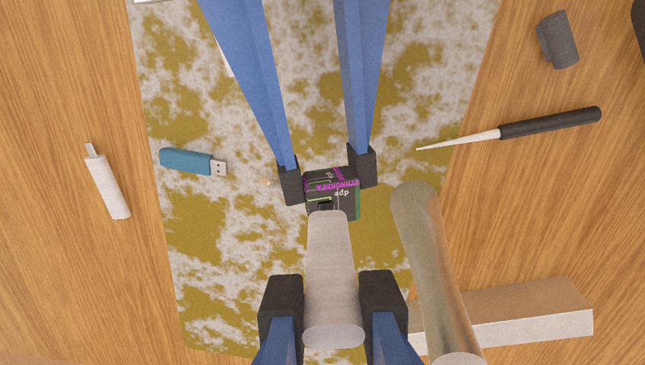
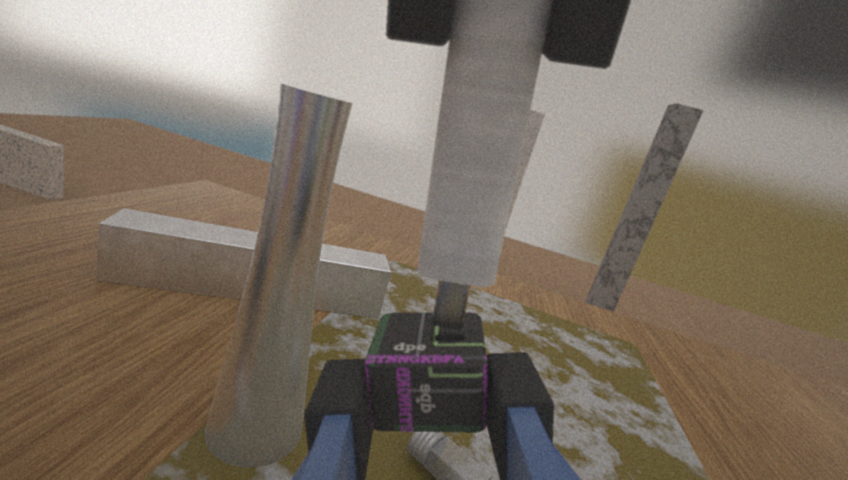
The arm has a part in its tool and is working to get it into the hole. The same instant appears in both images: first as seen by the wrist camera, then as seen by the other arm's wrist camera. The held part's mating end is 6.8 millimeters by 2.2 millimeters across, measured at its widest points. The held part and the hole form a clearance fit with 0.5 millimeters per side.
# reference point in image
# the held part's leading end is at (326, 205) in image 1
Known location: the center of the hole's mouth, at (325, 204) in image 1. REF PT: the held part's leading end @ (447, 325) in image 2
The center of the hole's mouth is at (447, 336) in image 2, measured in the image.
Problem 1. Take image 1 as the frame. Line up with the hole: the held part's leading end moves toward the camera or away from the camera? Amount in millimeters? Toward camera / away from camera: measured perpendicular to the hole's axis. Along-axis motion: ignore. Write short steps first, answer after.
Image 1: tip at (326, 205), hole at (325, 204)
Image 2: tip at (447, 325), hole at (447, 336)
Let g be the gap along the axis, d the offset away from image 1's camera, and s the offset to the right in image 1
s ≈ 0.3 mm
In image 1 it looks 0.8 mm out along the axis: 0.52 g + 0.85 d = 0.8
In image 2 it looks 2.4 mm out along the axis: 0.87 g + 0.48 d - 0.12 s = 2.4
Solving: g = 3.4 mm, d = -1.2 mm
Final answer: away, 1.2 mm
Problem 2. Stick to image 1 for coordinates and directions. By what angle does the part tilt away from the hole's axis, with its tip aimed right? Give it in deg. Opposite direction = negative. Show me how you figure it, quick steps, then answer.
Tip at (326, 205)
50 mm back along its center line: (330, 284)
If it were straight, that would be at (359, 284)
The difference has a component of 26.5 px left
At about 3.24 px/mm, that's 26.5 / 3.24 = 8.2 mm
Its rear end leans asin(8.2 / 50) = 9° that way, so its tip points right
Final answer: 9
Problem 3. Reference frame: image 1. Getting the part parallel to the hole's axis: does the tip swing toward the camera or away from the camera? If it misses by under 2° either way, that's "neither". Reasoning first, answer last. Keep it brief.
Tip at (326, 205)
50 mm back along its center line: (330, 284)
If it were straight, that would be at (359, 284)
The difference has a component of 8.6 px toward the camera
At about 2.37 px/mm, that's 8.6 / 2.37 = 3.6 mm
Its rear end leans asin(3.6 / 50) = 4° that way, so its tip points away from the camera
Final answer: toward
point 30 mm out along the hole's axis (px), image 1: (341, 242)
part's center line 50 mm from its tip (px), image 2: (490, 77)
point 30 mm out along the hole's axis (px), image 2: (443, 202)
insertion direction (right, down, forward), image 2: [0.04, 0.96, 0.28]
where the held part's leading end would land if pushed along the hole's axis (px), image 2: (447, 339)
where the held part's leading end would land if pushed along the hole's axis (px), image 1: (325, 201)
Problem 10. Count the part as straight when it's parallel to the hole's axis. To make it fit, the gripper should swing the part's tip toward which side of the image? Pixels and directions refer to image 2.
Right
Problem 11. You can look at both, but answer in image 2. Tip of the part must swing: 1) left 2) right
2
